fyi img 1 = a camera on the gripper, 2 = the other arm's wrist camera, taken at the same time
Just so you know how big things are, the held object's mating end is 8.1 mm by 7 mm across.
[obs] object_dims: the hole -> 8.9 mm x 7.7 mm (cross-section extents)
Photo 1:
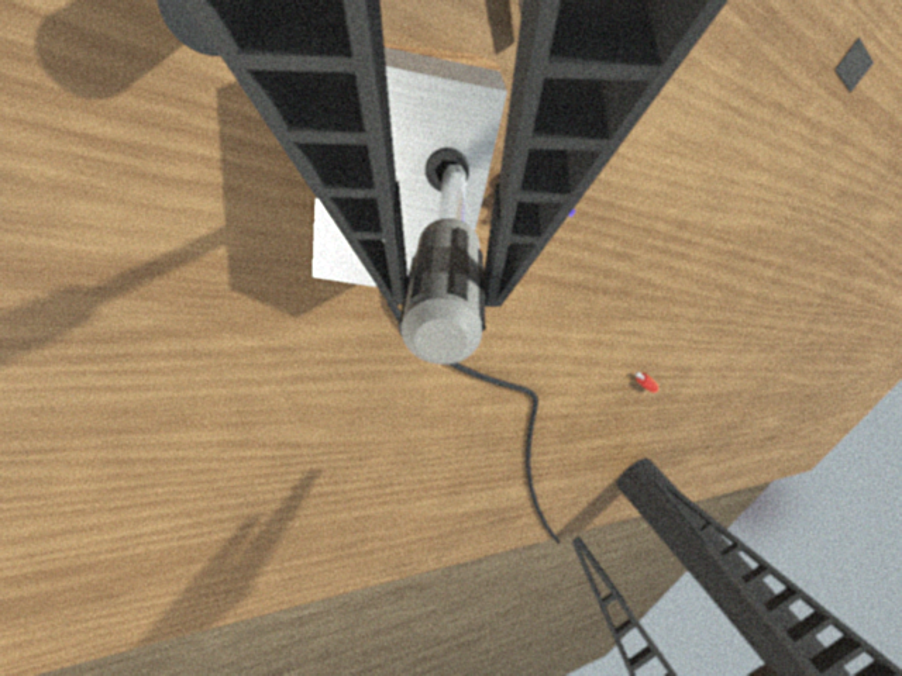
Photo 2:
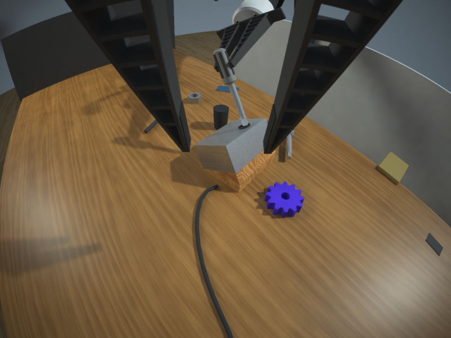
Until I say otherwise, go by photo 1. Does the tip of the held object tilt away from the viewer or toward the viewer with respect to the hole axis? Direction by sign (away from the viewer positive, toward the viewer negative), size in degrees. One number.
0
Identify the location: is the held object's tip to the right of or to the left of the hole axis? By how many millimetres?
2.8 mm right
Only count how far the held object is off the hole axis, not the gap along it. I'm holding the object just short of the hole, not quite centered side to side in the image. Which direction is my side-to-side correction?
Leftward.
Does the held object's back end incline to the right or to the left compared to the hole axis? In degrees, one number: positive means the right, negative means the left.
-1
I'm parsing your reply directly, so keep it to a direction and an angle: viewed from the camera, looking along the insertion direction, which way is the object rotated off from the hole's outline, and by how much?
counterclockwise 9°
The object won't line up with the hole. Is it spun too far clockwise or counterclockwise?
It's spun 9° too far counterclockwise.
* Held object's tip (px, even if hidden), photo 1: (454, 173)
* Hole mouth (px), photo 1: (447, 171)
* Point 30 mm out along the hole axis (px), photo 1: (445, 203)
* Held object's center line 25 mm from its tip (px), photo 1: (452, 199)
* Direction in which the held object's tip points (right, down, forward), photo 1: [0.03, -0.58, 0.81]
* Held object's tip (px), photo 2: (245, 125)
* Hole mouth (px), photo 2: (244, 125)
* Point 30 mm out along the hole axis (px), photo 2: (237, 104)
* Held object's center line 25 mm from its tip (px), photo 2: (239, 107)
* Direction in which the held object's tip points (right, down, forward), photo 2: [0.33, 0.86, 0.39]
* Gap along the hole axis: 0.2 mm
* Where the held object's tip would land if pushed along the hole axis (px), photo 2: (245, 125)
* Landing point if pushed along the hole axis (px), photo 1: (454, 173)
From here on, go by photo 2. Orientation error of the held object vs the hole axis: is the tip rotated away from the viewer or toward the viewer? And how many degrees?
1 degree toward
